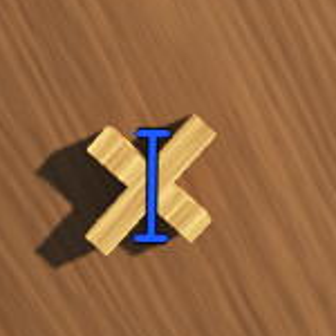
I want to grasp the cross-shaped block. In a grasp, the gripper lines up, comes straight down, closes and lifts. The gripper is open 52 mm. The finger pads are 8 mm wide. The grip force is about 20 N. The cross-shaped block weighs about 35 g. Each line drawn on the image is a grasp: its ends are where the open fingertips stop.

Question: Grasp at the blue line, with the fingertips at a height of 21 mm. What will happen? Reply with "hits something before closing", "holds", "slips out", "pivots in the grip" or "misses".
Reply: holds
